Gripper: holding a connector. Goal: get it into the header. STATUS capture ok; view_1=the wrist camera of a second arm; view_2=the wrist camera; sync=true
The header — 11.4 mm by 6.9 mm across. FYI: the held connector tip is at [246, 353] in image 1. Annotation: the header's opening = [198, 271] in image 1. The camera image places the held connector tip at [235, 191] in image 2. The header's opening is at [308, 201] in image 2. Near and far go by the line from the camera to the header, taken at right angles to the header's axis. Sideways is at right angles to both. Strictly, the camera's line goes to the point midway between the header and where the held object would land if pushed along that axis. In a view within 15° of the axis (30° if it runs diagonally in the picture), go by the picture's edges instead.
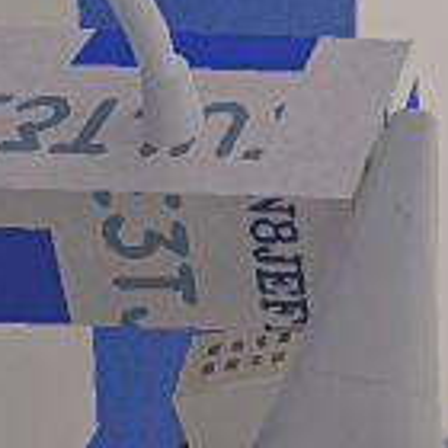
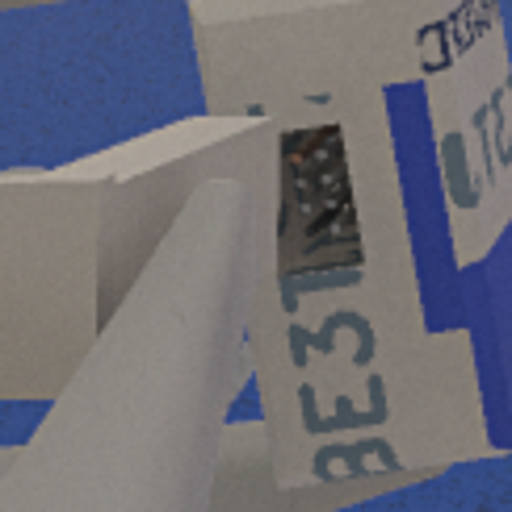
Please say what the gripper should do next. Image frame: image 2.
Tilt the connector's rear end 2° to the right and 8° toward the bottom of the picture, pivoting on its tip. Turn it 7° anticlockwise, as seen from its rear end. Shift the connector 2 mm to the right and 4 mm toward the bottom of the picture. Then push it straight in.

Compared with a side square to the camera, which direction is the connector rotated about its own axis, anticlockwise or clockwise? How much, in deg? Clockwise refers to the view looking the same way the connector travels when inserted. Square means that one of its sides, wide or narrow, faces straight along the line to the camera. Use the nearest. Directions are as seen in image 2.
25° clockwise

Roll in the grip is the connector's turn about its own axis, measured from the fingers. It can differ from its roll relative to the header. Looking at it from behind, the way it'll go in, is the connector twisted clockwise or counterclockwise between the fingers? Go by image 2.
counterclockwise

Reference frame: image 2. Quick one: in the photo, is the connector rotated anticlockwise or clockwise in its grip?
It's rotated anticlockwise in its grip.
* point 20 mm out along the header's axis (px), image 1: [225, 432]
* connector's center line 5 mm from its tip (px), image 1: [260, 394]
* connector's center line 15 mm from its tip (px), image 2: [128, 245]
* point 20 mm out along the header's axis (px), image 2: [192, 313]
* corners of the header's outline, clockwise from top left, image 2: [251, 136], [340, 123], [365, 265], [277, 278]
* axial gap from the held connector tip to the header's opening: 8 mm
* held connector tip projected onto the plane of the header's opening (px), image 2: [277, 156]
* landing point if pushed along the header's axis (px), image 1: [236, 289]

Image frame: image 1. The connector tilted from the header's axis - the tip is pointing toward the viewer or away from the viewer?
away

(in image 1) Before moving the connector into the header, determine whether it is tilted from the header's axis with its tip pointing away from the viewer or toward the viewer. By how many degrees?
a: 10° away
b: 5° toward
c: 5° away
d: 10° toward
c

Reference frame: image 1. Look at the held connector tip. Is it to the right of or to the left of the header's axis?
right

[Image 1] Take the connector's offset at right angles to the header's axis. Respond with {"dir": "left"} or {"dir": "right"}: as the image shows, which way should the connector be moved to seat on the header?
{"dir": "left"}
